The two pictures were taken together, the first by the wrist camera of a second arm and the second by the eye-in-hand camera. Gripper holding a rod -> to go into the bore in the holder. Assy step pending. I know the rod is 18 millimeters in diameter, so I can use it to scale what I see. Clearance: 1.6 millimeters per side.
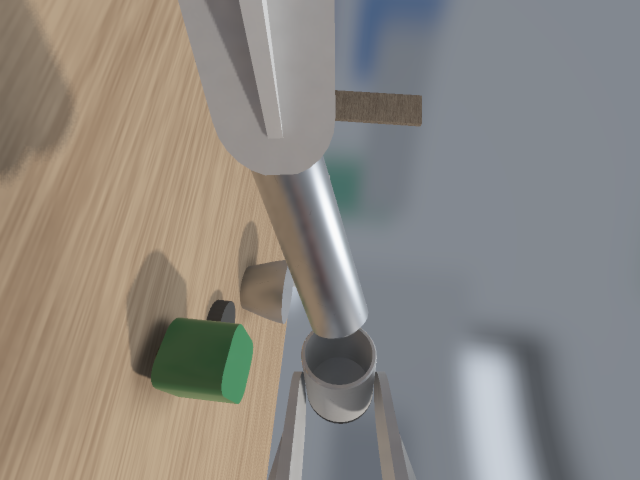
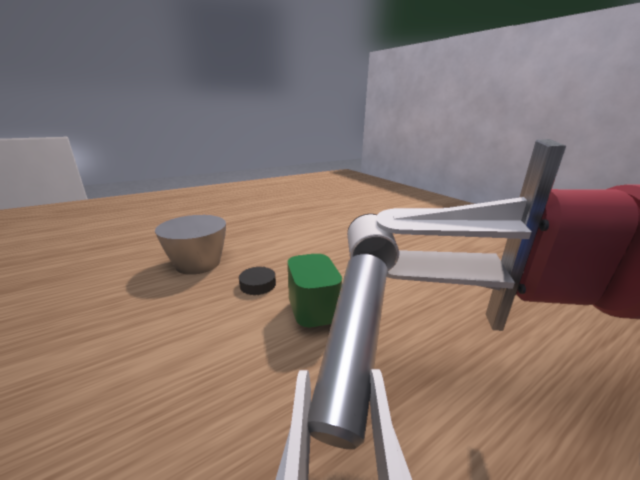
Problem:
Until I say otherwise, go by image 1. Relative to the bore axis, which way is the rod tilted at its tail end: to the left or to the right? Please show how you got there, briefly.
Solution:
Tip at (341, 322)
30 mm back along its center line: (311, 235)
If it were straight, that would be at (339, 246)
The difference has a component of 29.1 px to the left
At about 3.86 px/mm, that's 29.1 / 3.86 = 7.5 mm
Its tail end leans asin(7.5 / 30) = 14° that way, so its tip points to the right
Final answer: left

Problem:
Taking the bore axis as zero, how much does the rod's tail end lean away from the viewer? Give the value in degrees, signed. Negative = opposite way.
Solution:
+15

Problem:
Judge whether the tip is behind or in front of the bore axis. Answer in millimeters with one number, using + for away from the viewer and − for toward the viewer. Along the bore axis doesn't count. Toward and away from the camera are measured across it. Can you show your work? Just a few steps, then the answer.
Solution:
Image 1: tip at (341, 322), bore at (338, 351)
Image 2: tip at (367, 265), bore at (374, 256)
Let g be the gap along the axis, d the offset away from image 1's camera, and s the offset to the right in image 1
s ≈ 0.9 mm
In image 1 it looks 8.4 mm out along the axis: 0.53 g + 0.85 d - 0.01 s = 8.4
In image 2 it looks 3.3 mm out along the axis: 0.55 g - 0.2 d - 0.81 s = 3.3
Solving: g = 8.9 mm, d = 4.3 mm
Final answer: +4.3

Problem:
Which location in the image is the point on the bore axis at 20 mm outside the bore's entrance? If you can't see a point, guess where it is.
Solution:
(337, 310)

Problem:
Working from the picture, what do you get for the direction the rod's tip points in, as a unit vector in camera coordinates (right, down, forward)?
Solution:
[0.29, 0.89, 0.36]

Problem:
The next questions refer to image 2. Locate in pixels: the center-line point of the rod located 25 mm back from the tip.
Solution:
(358, 311)

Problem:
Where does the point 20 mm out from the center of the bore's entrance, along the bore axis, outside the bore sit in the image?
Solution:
(380, 281)

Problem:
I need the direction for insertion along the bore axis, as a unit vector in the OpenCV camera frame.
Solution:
[0.03, -0.49, 0.87]

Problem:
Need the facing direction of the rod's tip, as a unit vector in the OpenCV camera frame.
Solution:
[0.26, -0.68, 0.68]

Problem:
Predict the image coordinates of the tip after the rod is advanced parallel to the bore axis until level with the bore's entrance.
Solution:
(365, 254)

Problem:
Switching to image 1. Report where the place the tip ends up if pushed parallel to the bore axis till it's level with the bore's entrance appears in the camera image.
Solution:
(341, 339)

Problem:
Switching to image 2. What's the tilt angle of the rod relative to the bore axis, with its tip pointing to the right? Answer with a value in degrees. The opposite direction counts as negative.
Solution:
+17

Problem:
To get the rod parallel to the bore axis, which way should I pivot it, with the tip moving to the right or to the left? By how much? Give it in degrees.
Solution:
17° left
